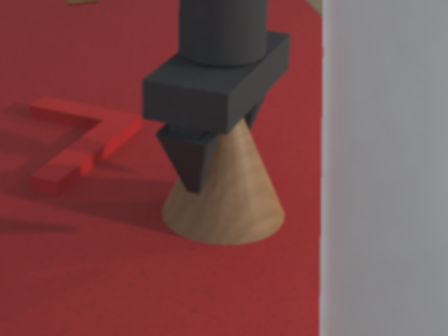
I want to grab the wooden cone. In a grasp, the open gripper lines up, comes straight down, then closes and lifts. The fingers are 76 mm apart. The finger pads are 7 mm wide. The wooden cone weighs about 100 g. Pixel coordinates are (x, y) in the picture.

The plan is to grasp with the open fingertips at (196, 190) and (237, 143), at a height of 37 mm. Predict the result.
It's held firmly, and lifts cleanly.
